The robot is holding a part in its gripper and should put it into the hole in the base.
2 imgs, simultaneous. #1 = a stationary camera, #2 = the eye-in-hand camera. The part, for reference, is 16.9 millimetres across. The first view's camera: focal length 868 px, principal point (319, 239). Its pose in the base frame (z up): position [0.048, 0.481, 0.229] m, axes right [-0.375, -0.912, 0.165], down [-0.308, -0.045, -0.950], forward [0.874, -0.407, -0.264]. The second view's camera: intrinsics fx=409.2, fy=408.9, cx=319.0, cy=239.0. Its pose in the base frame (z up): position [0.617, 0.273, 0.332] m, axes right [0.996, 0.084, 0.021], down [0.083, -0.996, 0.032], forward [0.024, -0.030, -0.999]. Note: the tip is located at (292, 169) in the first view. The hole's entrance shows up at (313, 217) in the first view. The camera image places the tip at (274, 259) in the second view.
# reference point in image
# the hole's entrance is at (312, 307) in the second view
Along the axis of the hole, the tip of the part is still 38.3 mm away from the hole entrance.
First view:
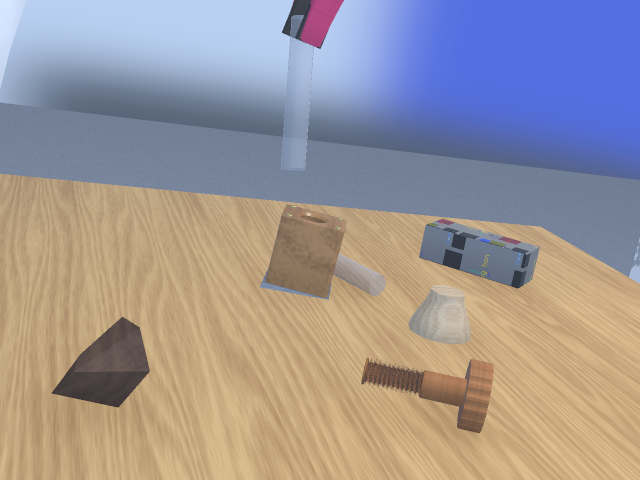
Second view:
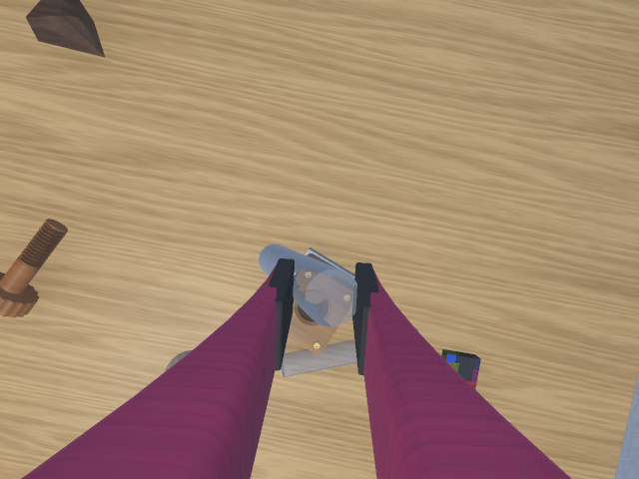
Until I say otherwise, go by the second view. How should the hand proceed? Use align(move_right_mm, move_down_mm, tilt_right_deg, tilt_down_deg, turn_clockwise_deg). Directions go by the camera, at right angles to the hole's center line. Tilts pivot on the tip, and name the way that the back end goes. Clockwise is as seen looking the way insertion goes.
align(19.2, 36.9, -17, 2, 0)
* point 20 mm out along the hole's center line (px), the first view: (319, 192)
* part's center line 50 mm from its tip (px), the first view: (298, 97)
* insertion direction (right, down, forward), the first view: [-0.25, 0.93, 0.26]
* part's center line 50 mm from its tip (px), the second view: (293, 272)
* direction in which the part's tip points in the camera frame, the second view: [-0.27, -0.06, 0.96]
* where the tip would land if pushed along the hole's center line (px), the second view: (282, 250)
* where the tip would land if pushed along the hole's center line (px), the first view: (279, 221)
